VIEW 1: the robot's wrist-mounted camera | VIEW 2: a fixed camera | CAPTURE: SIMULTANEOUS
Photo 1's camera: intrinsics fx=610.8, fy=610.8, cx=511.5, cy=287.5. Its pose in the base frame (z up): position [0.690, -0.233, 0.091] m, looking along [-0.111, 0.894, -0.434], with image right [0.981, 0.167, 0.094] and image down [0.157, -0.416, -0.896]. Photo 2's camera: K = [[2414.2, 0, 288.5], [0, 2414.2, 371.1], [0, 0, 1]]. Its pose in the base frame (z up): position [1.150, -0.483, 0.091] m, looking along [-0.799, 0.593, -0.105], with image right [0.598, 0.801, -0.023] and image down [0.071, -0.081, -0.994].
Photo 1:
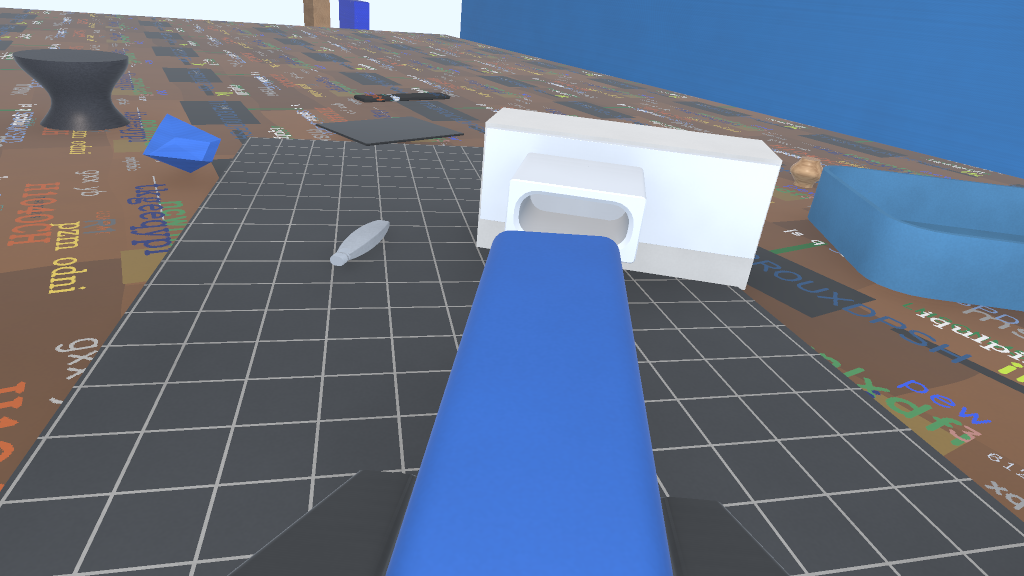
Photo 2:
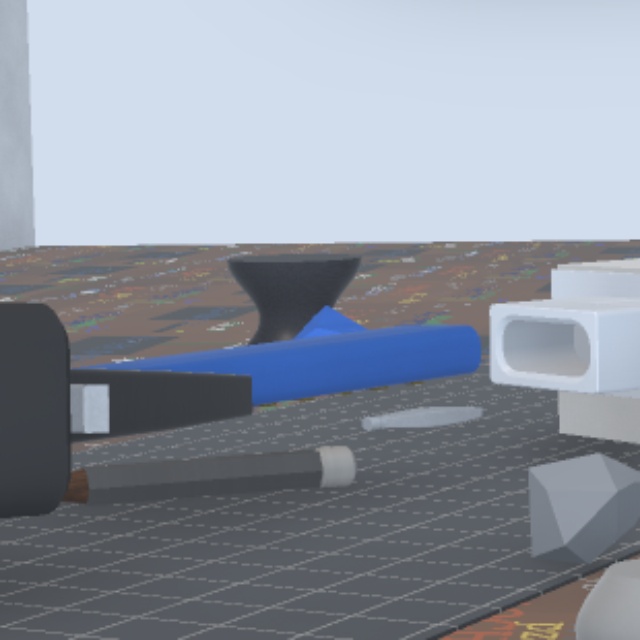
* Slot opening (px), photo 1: [572, 222]
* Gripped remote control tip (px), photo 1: [554, 255]
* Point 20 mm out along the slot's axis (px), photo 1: [566, 245]
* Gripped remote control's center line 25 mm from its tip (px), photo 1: [551, 301]
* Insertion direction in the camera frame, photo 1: [0.17, -0.42, 0.89]
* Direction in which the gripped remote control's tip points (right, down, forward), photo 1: [0.09, -0.44, 0.89]
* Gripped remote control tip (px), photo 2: [436, 349]
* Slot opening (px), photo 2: [541, 348]
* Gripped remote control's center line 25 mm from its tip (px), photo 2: [364, 359]
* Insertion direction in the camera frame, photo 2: [0.80, -0.08, 0.59]
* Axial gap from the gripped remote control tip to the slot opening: 34.3 mm
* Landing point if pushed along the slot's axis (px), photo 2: [536, 339]
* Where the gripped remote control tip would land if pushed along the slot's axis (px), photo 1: [566, 214]
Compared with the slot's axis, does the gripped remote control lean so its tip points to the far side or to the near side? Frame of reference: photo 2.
Far side
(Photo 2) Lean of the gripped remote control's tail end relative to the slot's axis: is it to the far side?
No
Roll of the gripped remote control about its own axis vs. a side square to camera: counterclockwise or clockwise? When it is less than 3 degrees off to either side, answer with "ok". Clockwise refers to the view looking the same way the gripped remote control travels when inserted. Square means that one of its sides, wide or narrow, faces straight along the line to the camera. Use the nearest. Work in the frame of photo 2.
Clockwise
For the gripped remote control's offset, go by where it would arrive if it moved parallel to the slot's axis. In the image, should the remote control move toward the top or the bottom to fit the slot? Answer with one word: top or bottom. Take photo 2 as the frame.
bottom
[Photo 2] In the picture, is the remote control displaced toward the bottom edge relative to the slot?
No
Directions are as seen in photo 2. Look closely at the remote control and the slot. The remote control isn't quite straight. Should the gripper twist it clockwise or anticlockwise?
clockwise
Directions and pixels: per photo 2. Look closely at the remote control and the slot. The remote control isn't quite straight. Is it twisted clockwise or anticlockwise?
anticlockwise
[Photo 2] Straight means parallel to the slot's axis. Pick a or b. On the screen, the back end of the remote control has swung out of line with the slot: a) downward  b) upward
a
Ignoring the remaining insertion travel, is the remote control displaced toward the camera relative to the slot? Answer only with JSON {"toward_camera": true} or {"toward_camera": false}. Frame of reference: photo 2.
{"toward_camera": false}
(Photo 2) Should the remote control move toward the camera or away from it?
toward
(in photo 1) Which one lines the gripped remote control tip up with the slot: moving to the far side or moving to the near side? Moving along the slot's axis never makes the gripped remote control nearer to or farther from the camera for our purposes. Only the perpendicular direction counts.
Far side
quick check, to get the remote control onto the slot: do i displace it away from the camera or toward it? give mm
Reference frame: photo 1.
away from the camera, 2.0 mm
